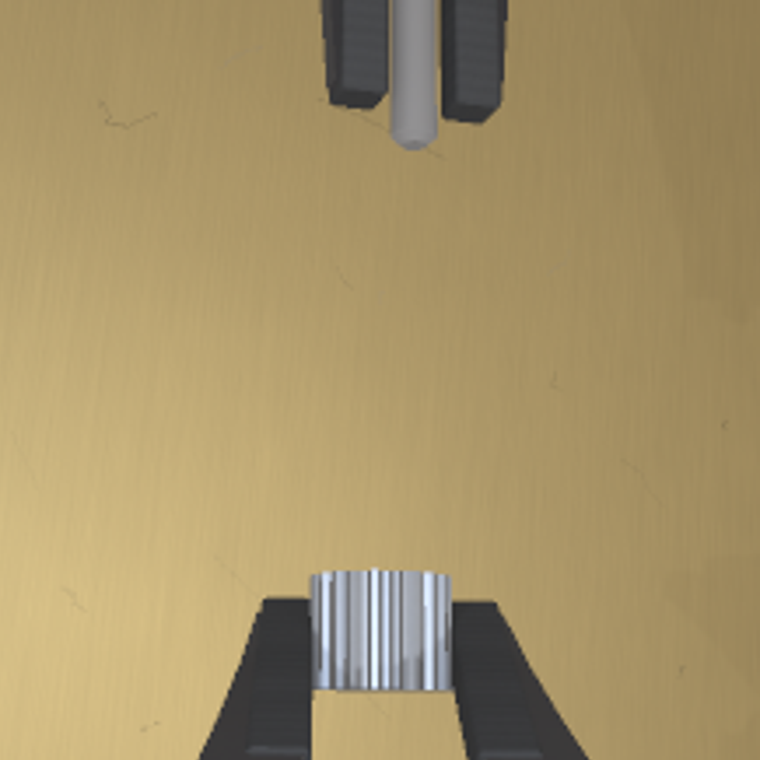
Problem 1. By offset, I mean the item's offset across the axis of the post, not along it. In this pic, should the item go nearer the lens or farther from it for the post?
Farther

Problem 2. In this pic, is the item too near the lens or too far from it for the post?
Too near

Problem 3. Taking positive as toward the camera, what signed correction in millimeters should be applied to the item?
-2.2 mm

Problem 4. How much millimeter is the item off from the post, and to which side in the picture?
4.6 mm to the left

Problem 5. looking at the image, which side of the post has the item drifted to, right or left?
left

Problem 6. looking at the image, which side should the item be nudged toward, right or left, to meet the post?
right
